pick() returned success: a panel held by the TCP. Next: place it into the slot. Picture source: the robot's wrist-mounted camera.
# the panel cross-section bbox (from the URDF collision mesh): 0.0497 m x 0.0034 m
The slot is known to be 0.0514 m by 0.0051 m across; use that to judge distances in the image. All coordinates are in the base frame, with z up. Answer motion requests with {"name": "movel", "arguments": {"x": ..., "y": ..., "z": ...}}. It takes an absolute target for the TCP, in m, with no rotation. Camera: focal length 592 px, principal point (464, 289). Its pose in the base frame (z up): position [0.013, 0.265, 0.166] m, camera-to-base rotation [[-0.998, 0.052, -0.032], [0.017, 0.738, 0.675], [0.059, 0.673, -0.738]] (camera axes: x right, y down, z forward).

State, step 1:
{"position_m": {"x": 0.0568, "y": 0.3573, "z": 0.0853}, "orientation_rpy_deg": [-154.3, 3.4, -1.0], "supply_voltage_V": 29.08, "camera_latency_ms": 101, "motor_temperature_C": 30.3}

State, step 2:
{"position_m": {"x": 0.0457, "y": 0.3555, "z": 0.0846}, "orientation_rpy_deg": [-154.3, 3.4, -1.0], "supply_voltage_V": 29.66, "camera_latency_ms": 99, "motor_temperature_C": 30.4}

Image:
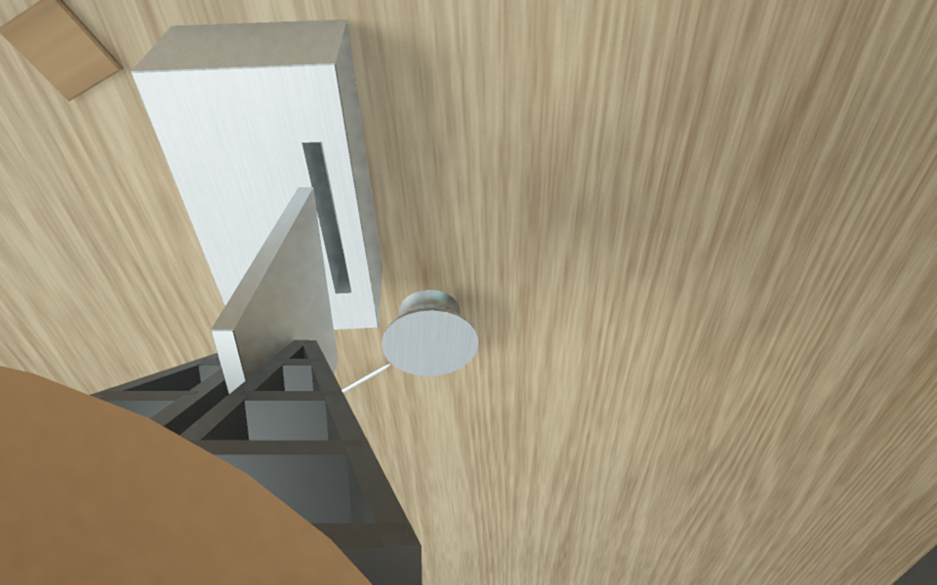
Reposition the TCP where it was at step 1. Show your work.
Now at {"x": 0.0457, "y": 0.3555, "z": 0.0846}
Move by {"x": 0.0111, "y": 0.0018, "z": 0.0007}
x: 0.0457 + 0.0111 = 0.0568
y: 0.3555 + 0.0018 = 0.3573
z: 0.0846 + 0.0007 = 0.0853
=> {"name": "movel", "arguments": {"x": 0.0568, "y": 0.3573, "z": 0.0853}}

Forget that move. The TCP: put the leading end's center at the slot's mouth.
{"name": "movel", "arguments": {"x": 0.0460, "y": 0.3557, "z": 0.0612}}
